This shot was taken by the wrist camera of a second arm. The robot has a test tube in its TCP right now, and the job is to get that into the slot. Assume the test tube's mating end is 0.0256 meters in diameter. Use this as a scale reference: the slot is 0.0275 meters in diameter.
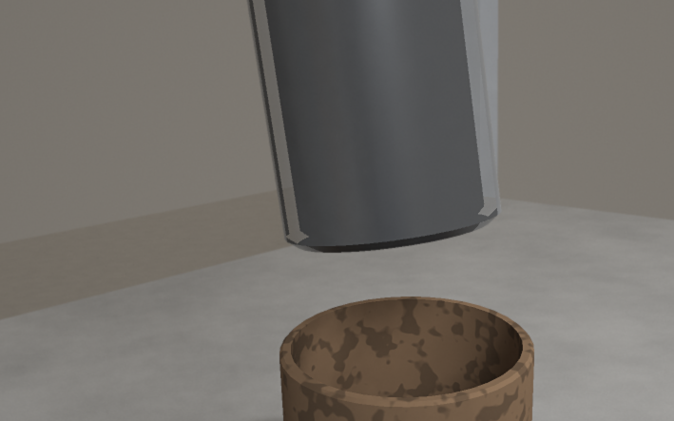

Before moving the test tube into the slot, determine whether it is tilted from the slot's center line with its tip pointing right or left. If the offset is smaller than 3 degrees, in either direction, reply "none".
Right
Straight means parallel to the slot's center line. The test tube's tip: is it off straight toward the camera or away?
Toward, by 9°.
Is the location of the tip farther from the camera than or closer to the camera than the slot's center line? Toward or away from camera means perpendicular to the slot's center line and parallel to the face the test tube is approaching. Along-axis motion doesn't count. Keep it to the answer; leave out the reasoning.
Farther
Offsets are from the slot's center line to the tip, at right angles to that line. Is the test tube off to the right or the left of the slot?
It's off to the left.
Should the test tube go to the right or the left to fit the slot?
It should go to the right.
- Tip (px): (394, 231)
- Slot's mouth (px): (406, 343)
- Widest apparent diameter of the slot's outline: 232 px
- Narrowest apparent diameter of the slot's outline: 97 px
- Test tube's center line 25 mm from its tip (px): (364, 13)
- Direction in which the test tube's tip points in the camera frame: [0.13, 0.97, 0.19]
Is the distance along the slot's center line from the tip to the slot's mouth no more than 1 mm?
No
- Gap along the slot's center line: 13 mm
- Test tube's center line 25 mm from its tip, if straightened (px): (390, 12)
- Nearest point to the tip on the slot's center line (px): (405, 240)
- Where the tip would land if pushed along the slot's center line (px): (396, 331)
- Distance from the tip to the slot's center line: 4 mm
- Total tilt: 12 degrees
